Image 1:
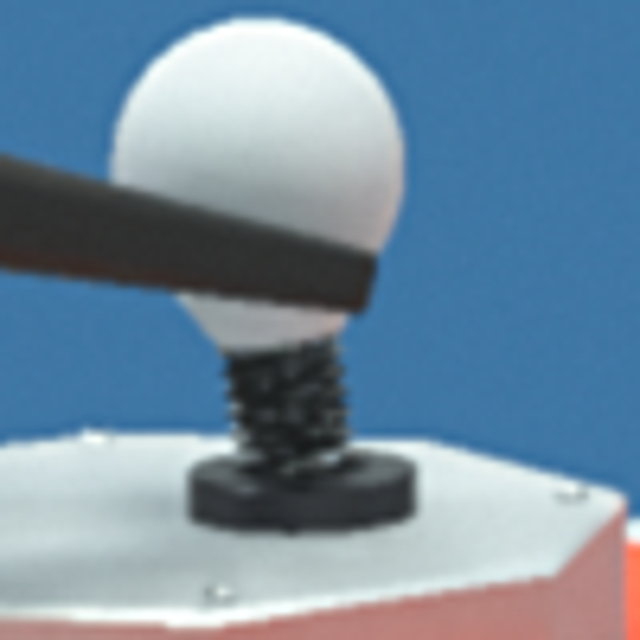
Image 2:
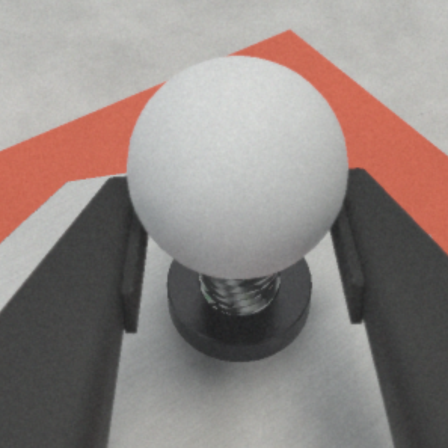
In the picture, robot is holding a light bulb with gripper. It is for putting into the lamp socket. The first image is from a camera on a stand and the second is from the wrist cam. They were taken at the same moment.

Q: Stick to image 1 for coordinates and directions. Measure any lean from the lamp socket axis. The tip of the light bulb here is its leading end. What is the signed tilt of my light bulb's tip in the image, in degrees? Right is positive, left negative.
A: 6°

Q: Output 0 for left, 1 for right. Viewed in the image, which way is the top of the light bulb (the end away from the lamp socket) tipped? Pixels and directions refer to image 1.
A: 0
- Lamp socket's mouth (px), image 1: (302, 466)
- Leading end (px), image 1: (294, 460)
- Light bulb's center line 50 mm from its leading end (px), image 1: (248, 83)
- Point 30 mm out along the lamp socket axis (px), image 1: (298, 240)
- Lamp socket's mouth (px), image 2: (239, 279)
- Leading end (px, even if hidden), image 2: (239, 281)
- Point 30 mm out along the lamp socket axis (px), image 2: (241, 182)
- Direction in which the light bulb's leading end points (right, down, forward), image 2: [0.01, 0.71, 0.70]
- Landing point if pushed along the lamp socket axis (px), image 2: (239, 283)
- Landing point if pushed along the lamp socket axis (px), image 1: (294, 467)

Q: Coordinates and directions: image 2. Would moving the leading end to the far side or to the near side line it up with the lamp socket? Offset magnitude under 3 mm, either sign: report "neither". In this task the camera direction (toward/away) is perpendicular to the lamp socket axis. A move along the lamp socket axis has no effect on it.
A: neither

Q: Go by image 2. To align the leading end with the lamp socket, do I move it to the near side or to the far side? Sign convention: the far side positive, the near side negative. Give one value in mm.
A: 1.2
